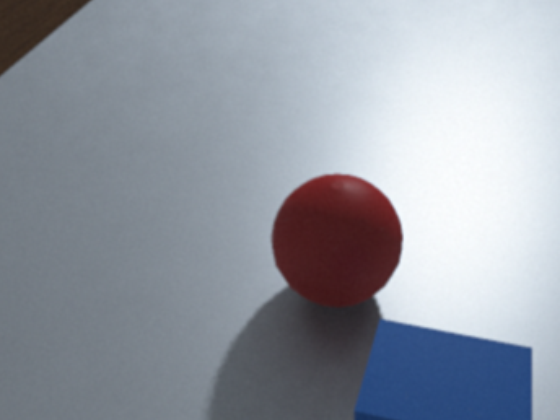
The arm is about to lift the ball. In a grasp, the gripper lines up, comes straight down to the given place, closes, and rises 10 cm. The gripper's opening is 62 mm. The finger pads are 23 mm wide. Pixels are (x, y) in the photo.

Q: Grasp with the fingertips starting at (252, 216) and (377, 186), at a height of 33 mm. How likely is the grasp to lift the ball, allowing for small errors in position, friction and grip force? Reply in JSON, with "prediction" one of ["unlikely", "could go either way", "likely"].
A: {"prediction": "could go either way"}
